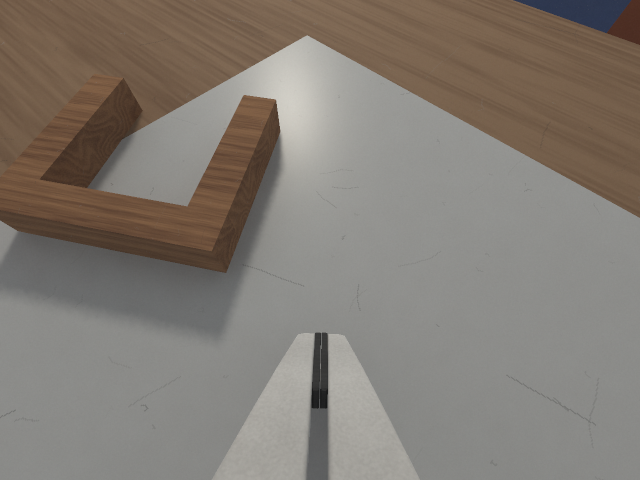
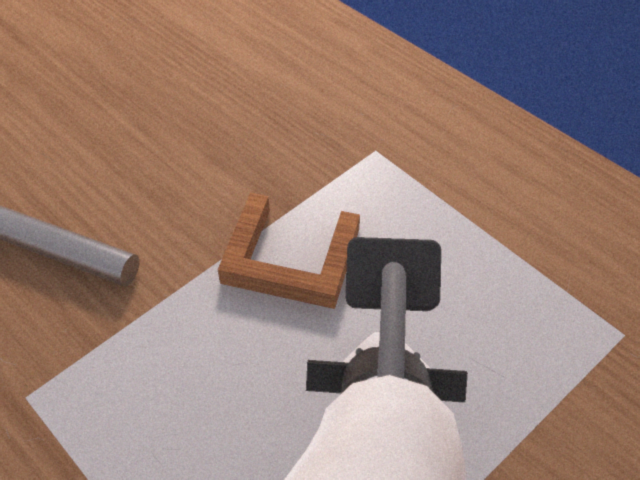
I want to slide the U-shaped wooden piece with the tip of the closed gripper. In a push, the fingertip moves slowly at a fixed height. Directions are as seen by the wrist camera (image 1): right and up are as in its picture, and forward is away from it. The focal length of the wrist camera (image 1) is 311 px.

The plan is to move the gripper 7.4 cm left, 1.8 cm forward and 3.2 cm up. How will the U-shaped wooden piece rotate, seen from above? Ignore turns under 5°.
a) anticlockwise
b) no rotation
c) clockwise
b

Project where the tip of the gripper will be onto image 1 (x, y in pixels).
(132, 243)

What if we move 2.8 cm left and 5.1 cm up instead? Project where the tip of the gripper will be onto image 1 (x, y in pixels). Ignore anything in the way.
(237, 186)

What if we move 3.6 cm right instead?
(427, 340)

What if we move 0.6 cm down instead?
(321, 358)

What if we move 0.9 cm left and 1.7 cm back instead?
(289, 359)
